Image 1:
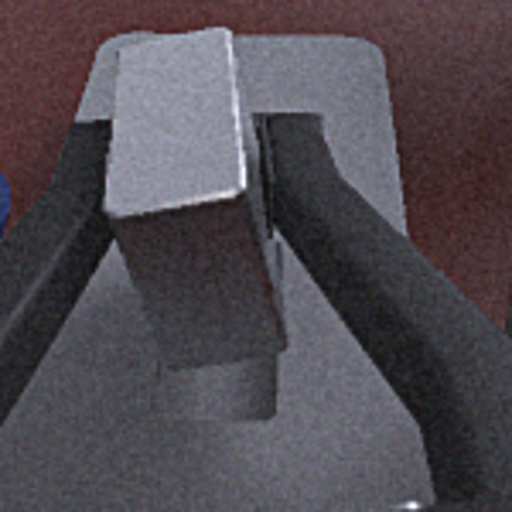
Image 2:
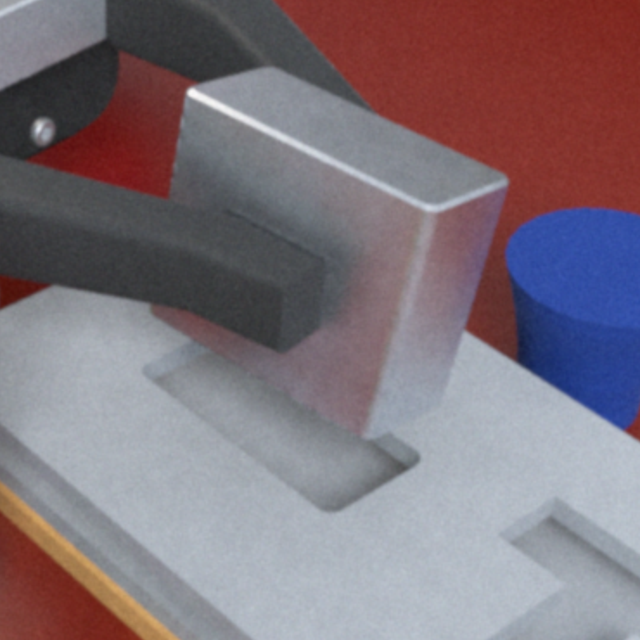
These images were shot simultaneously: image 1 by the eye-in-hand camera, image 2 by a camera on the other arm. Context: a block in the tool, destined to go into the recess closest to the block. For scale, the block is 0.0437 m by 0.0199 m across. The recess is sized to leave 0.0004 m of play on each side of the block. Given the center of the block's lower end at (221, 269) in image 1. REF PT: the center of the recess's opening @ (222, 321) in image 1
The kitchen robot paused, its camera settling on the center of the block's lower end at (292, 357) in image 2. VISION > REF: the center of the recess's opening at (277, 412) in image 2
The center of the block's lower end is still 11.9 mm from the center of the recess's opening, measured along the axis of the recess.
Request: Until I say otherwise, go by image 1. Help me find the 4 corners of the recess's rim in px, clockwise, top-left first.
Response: (178, 236), (282, 239), (276, 422), (149, 416)

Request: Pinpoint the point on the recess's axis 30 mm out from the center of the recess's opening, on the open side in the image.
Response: (220, 199)

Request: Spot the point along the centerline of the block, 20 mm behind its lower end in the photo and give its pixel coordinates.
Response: (196, 186)

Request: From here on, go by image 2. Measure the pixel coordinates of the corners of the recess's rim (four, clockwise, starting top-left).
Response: (135, 369), (231, 320), (427, 458), (329, 517)

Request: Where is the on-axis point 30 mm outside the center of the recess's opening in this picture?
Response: (292, 251)

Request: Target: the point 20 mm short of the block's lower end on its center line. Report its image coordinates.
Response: (320, 236)

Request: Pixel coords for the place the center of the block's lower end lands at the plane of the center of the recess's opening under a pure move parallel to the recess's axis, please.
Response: (286, 418)

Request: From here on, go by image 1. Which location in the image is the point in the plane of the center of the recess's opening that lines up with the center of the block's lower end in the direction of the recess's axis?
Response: (222, 313)

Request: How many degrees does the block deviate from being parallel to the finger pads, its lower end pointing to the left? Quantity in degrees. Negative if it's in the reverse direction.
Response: -11

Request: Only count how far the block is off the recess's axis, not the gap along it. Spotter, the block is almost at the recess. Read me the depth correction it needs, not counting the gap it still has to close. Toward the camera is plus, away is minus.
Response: +2 mm

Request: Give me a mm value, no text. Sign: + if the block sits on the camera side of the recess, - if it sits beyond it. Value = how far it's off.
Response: -2

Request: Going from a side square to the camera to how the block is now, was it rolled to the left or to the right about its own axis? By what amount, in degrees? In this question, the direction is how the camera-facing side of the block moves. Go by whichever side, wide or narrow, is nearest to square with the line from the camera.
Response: 9 deg left

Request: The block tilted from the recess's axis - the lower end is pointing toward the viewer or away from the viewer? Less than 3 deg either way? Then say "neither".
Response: neither

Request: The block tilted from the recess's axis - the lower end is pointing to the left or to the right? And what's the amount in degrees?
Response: 11 deg right

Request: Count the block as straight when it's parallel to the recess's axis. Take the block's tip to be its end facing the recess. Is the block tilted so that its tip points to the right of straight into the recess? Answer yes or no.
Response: yes

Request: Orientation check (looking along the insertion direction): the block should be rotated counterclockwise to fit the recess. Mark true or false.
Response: False

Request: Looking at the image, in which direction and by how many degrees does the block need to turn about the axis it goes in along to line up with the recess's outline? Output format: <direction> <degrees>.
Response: clockwise 7

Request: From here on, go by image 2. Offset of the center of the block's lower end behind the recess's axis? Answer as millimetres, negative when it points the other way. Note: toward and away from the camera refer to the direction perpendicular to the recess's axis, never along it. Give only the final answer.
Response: -1
